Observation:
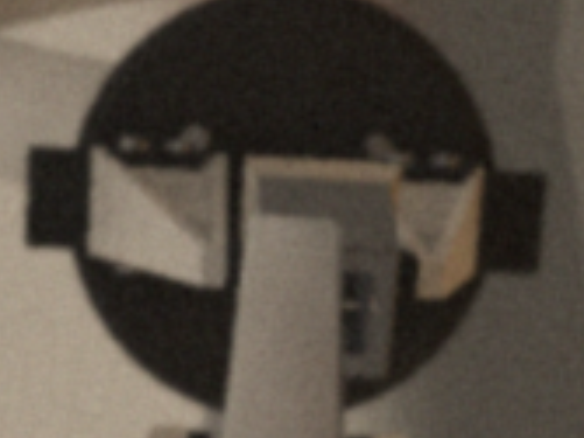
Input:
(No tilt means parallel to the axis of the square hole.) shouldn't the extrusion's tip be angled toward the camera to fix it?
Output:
yes
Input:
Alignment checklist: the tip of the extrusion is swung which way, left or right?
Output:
right
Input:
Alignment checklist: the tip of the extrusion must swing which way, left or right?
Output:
left
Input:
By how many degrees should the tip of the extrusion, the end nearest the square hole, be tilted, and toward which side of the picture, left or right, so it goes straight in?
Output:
2.1° to the left
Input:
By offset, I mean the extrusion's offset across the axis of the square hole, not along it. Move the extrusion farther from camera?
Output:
Yes
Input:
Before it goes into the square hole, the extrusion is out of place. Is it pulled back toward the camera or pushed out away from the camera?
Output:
Pulled back
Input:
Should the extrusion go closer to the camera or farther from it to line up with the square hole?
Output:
Farther
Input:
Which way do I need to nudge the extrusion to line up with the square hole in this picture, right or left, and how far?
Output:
Right, 3.1 mm
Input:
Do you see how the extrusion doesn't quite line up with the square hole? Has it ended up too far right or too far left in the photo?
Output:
It's ended up too far left.
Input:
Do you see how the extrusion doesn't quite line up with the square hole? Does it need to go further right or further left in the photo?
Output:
It needs to go further right.
